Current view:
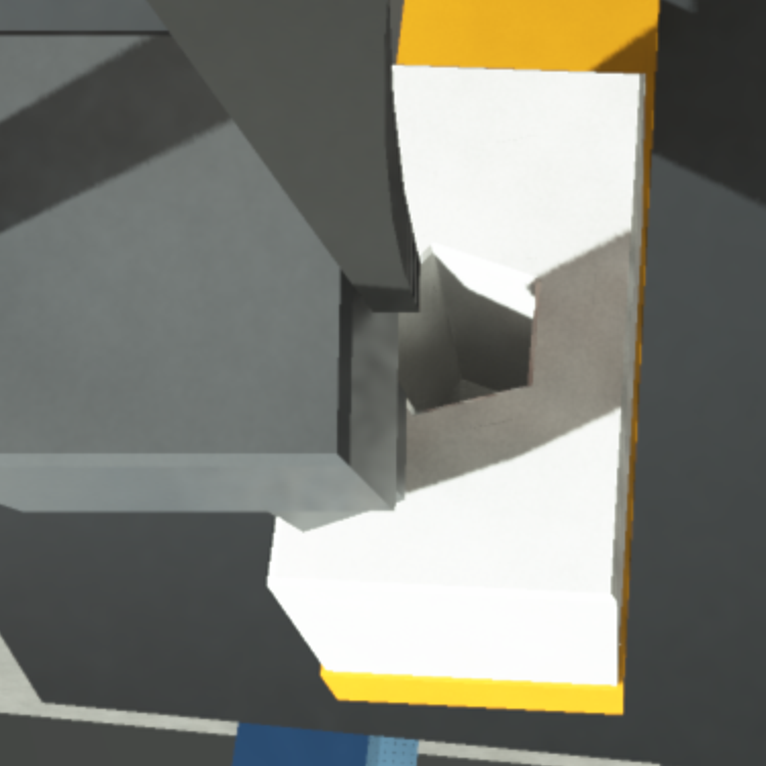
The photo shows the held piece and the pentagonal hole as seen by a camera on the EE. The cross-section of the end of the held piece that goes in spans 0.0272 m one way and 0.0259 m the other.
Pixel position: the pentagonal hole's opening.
[453, 328]
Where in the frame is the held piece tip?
[333, 447]
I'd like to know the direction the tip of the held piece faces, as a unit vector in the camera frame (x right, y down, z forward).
[0.00, 0.11, 0.99]
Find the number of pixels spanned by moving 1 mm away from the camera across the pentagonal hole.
5.2
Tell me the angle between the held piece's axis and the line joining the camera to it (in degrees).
14 deg
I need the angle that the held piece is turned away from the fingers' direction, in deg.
0 deg
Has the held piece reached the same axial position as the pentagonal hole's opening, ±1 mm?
no
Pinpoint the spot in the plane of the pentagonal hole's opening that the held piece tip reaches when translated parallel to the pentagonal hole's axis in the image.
[344, 474]
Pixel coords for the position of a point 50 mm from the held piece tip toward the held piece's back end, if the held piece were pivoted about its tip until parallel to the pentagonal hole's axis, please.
[261, 287]
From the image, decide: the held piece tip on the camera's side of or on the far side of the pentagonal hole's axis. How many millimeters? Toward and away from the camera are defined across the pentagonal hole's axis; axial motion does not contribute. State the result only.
camera's side, 20 mm
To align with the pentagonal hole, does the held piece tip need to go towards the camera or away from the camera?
away
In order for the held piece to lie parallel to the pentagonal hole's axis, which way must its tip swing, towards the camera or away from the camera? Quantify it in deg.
towards, 13 deg
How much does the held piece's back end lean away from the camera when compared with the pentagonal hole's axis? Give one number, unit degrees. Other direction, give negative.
-13
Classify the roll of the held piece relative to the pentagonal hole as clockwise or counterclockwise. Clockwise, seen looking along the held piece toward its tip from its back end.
counterclockwise
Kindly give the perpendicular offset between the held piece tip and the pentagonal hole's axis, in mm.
32 mm
